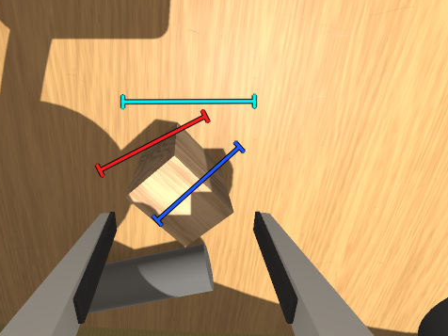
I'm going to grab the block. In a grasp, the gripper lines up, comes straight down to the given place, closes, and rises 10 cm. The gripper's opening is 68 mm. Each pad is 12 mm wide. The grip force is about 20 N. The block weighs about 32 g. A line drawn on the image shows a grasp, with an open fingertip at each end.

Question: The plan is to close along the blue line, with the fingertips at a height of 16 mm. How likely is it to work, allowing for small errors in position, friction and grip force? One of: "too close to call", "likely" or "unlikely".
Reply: likely
